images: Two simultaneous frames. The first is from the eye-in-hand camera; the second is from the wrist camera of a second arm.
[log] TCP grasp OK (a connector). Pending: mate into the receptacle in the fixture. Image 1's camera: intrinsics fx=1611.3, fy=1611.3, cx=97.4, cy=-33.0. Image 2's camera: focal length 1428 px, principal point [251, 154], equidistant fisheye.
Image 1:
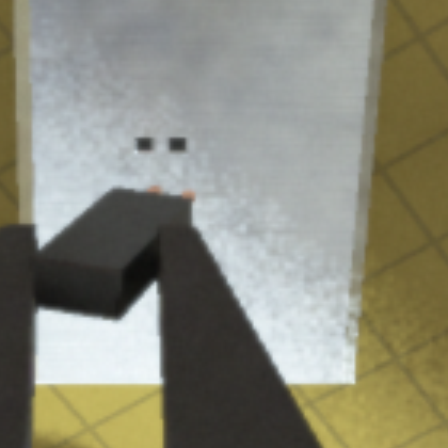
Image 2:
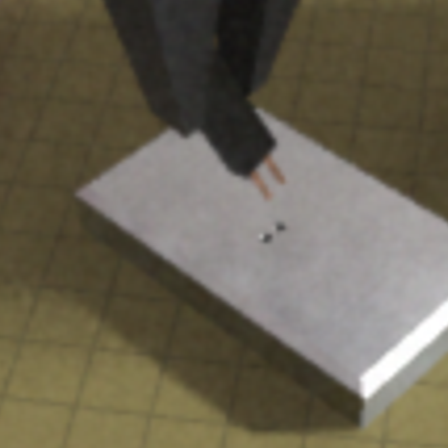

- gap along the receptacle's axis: 9.0 mm
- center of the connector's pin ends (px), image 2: [276, 190]
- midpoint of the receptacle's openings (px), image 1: [161, 145]
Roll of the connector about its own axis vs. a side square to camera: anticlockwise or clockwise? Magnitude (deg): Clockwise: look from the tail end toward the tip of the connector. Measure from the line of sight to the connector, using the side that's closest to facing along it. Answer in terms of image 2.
Unclear from this view: probably between 7 deg anticlockwise and 58 deg anticlockwise. A closer look or another angle would help.
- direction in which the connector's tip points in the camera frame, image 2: [0.45, 0.65, 0.61]
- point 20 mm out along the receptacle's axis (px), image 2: [271, 142]
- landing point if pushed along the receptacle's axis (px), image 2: [276, 229]
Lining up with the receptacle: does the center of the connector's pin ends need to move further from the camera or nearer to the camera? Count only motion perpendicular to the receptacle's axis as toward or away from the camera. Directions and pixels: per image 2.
nearer
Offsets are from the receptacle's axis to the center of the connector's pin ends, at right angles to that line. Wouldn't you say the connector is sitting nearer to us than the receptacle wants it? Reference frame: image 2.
No
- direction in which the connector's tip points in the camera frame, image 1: [0.31, -0.12, 0.94]
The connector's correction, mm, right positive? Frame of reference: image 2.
-0.7 mm
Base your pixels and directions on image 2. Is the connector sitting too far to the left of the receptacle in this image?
No
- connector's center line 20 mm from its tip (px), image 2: [219, 107]
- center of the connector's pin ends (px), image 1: [173, 193]
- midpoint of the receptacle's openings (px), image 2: [272, 231]
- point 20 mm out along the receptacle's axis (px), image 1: [168, 257]
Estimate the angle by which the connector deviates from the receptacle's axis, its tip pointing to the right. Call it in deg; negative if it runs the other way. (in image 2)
25
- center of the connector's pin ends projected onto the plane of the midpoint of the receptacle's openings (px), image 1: [170, 146]
